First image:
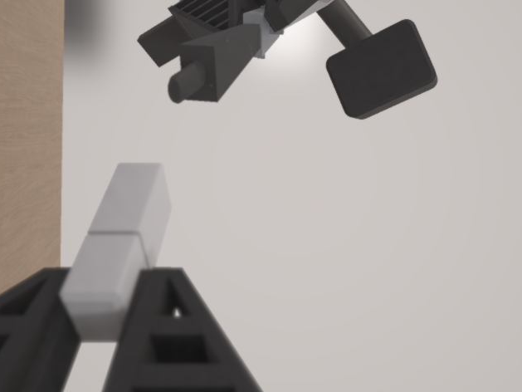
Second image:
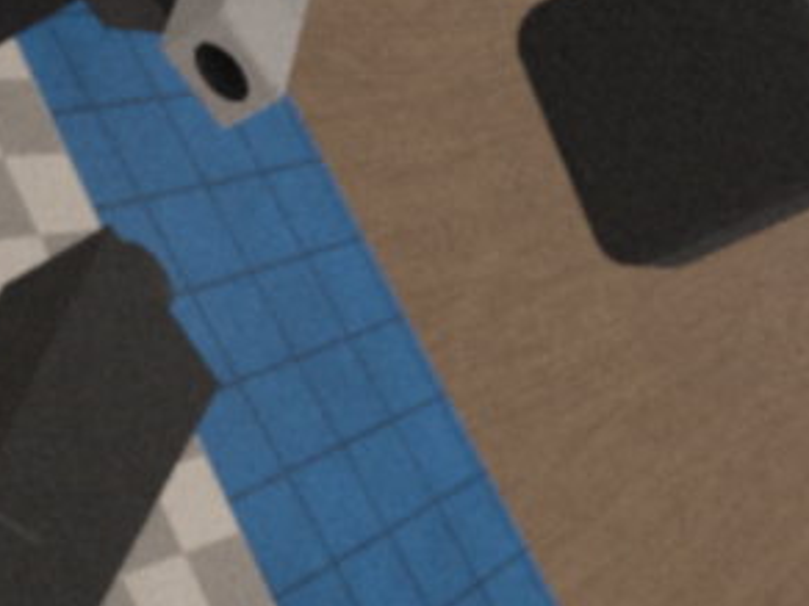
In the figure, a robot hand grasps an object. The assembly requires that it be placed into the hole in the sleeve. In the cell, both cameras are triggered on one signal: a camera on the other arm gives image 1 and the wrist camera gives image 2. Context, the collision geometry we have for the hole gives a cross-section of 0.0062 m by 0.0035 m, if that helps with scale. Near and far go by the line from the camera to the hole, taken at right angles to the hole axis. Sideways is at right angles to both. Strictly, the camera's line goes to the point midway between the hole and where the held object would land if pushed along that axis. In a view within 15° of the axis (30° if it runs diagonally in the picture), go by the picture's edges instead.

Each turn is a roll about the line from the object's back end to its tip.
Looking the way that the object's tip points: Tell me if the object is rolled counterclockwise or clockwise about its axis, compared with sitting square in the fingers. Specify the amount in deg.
Counterclockwise, 30 degrees
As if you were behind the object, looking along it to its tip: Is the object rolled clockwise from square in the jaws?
No
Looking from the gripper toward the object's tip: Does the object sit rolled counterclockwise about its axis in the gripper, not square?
Yes
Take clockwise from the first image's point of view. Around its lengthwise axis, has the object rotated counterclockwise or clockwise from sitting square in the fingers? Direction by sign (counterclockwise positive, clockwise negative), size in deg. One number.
-30
